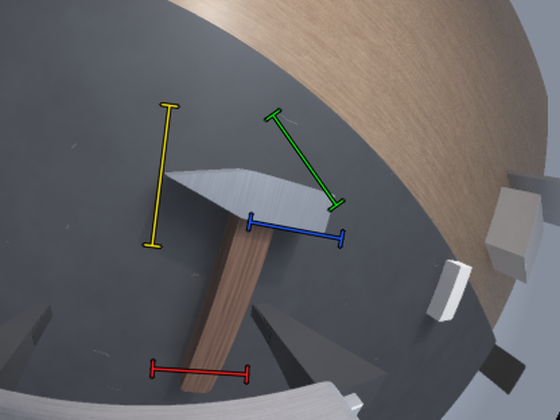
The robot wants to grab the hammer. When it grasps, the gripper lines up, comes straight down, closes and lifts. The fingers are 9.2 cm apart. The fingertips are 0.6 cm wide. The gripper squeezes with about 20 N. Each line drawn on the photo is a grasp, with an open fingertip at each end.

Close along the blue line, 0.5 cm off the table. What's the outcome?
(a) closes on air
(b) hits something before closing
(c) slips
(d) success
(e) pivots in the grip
b
